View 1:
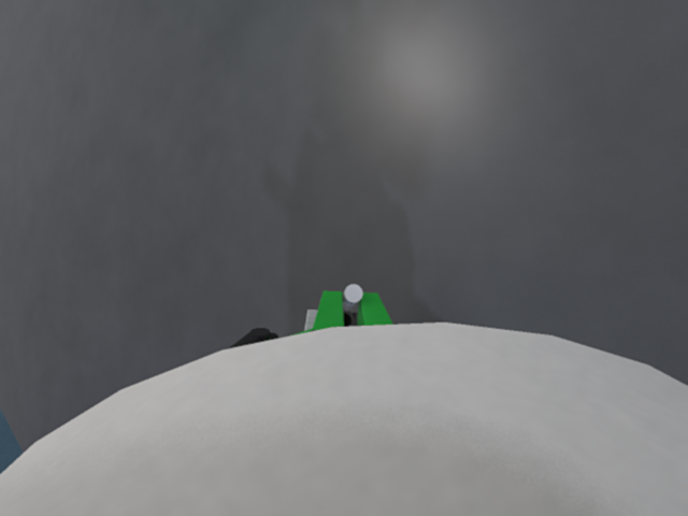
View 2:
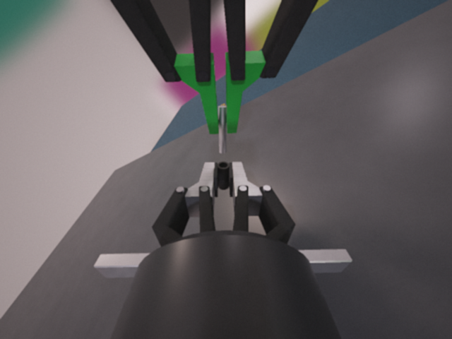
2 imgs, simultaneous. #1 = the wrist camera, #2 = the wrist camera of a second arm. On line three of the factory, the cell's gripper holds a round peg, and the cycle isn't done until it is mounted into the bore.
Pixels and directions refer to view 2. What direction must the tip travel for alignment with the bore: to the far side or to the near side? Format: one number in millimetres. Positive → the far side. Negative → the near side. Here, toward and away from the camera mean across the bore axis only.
-7

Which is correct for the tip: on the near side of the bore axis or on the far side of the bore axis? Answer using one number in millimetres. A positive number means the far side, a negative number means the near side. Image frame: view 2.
7

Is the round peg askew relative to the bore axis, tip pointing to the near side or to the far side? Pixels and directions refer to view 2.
Near side

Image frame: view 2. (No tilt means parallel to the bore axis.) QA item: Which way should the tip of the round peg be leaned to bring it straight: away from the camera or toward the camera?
The tip should be leaned 8° away from the camera.
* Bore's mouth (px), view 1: (343, 321)
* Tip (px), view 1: (345, 304)
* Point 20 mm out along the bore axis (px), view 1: (347, 325)
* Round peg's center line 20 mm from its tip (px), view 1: (349, 298)
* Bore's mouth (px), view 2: (223, 165)
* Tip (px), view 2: (222, 151)
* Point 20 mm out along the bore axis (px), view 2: (223, 142)
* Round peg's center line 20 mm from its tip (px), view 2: (222, 126)
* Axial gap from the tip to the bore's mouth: 8 mm
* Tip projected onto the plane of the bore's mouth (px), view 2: (222, 159)
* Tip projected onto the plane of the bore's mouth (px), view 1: (343, 303)

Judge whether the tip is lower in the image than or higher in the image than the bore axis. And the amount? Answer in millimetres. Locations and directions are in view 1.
7 mm higher

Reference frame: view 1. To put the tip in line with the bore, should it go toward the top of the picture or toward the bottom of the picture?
Down

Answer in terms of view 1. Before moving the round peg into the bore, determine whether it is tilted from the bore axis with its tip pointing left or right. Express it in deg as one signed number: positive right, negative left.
-1
